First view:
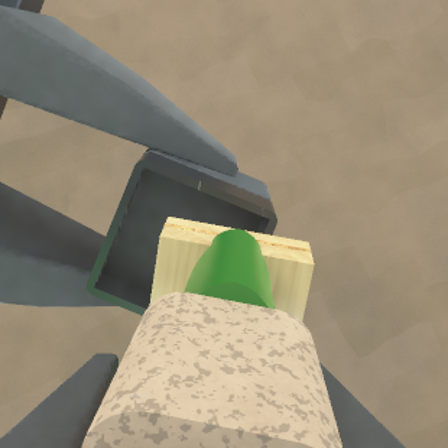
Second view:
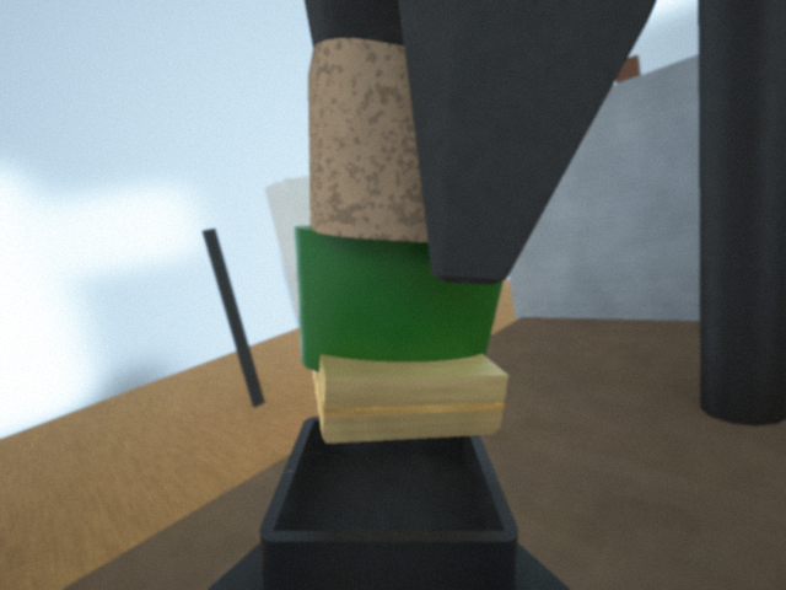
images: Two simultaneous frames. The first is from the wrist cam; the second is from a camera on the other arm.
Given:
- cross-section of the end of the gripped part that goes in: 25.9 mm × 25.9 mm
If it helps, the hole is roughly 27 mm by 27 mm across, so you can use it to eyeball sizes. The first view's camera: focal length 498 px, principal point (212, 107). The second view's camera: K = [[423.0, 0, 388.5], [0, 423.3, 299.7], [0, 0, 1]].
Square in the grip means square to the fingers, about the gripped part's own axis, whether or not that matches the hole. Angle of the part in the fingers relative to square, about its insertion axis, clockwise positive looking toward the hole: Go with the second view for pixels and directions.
+7°
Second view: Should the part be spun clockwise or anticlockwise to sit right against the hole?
clockwise
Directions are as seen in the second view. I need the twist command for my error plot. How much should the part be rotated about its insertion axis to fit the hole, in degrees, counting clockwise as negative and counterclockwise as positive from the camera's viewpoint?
-13°
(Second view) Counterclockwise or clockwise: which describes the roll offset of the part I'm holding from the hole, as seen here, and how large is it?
Counterclockwise, 13°.
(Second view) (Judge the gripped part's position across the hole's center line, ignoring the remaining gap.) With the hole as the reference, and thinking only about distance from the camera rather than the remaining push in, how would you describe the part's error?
Further from the camera than the target
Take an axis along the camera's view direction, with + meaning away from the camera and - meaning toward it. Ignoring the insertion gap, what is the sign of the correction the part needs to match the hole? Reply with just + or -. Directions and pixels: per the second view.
-
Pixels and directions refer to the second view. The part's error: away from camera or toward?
Away from the camera.
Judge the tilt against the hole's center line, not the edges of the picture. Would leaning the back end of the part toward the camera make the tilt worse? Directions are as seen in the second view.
Yes
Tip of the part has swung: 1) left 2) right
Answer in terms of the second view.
1
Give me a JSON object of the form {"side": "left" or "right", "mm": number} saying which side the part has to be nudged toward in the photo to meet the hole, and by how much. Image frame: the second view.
{"side": "left", "mm": 0.6}
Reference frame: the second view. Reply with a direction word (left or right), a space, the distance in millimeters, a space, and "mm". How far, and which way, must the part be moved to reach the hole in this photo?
left 0.6 mm
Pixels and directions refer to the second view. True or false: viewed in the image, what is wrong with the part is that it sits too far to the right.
True
